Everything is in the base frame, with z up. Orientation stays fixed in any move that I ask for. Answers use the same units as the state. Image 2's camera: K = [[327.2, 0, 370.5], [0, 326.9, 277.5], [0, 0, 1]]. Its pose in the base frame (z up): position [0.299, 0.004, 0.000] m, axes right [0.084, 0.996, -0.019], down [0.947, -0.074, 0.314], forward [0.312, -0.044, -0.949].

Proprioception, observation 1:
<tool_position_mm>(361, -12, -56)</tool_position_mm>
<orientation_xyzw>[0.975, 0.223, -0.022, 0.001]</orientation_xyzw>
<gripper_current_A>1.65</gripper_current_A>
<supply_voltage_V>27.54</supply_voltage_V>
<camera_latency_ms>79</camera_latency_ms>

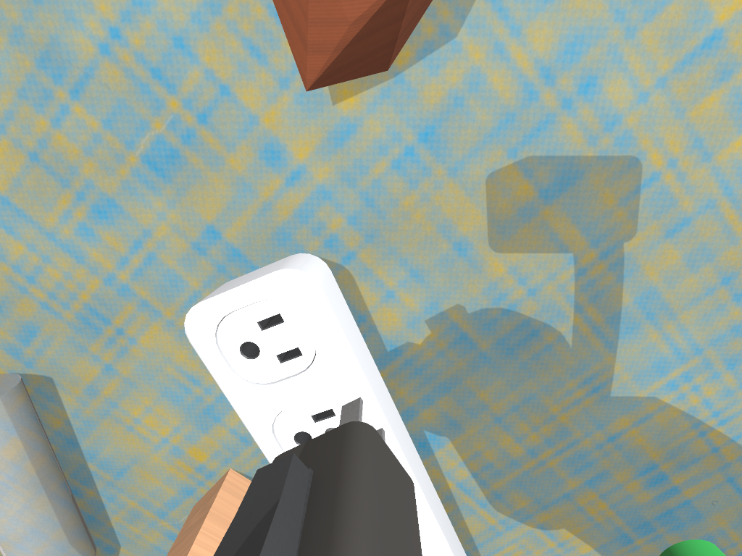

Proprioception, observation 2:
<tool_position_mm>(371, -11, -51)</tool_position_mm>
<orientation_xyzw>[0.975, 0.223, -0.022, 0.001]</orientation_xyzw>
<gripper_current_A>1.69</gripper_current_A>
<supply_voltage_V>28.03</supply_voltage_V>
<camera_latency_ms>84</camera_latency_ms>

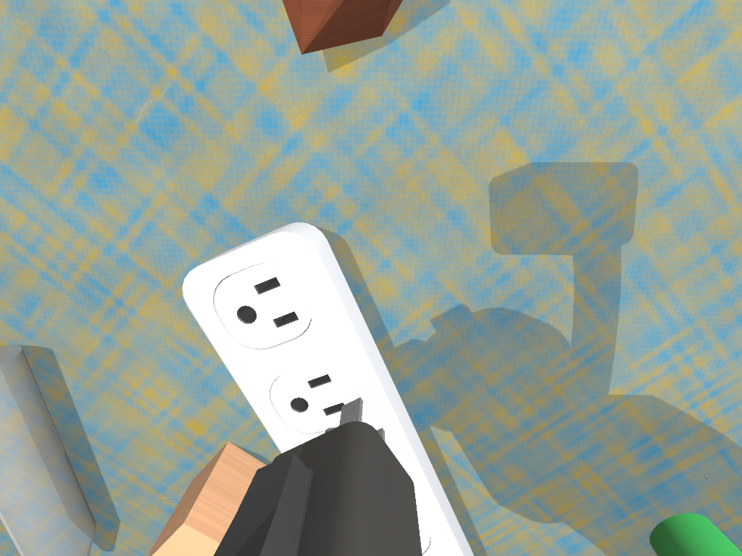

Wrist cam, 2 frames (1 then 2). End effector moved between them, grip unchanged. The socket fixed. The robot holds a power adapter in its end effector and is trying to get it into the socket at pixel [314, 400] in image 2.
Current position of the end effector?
(371, -11, -51)
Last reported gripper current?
1.69 A
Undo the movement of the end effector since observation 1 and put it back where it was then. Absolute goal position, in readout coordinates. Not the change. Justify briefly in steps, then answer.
Now at (371, -11, -51)
Move by (-10, -1, -5)
x: 371 - 10 = 361
y: -11 - 1 = -12
z: -51 - 5 = -56
Answer: (361, -12, -56)
